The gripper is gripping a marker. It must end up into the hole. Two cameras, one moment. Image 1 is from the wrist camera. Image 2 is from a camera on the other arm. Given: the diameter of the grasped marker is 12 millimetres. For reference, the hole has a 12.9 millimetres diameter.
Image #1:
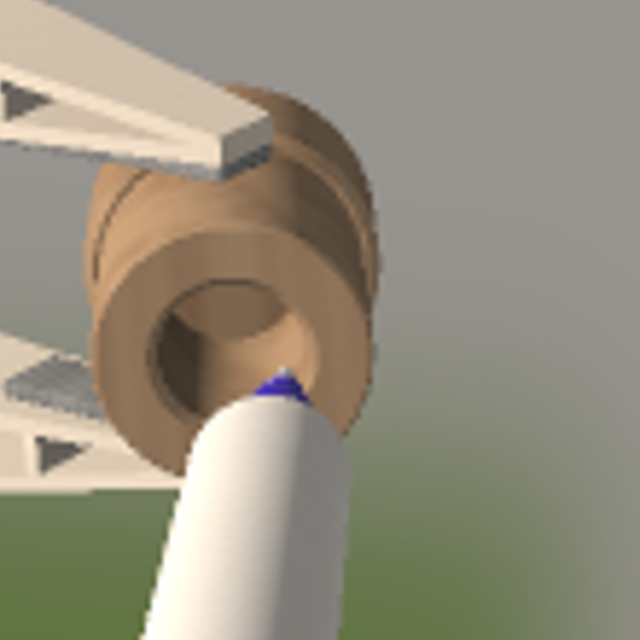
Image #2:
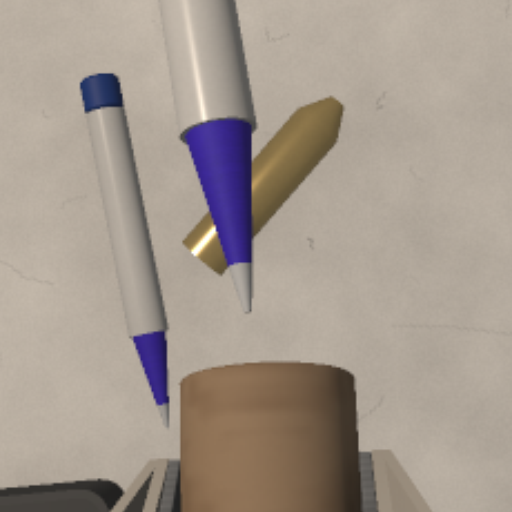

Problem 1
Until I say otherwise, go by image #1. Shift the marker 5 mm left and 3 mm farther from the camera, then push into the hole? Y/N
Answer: No. Tilt the marker's tail end 3° right and 7° farther from the camera, pivoting on its leading end. Then make that move, and guide it straight in.
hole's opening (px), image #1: (232, 358)
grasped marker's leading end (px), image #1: (286, 374)
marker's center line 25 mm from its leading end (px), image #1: (271, 460)
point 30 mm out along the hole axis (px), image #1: (232, 504)
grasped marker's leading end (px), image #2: (247, 312)
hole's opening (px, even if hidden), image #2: (267, 379)
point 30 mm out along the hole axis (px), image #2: (260, 179)
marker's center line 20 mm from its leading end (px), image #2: (226, 184)
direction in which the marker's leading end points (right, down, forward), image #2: [0.16, 0.95, -0.27]
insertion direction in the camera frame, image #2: [0.03, 0.95, -0.32]
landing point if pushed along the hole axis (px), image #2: (250, 386)
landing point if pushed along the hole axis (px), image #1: (284, 325)
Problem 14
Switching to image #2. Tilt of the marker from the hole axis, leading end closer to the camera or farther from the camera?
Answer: farther
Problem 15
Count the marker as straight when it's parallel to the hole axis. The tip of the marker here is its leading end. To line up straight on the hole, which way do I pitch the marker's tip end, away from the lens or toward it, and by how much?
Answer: Toward the lens, 3°
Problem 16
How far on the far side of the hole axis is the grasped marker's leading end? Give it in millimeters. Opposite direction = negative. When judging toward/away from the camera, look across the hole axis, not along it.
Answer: 5
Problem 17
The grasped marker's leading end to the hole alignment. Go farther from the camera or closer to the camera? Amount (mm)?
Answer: 5 mm closer
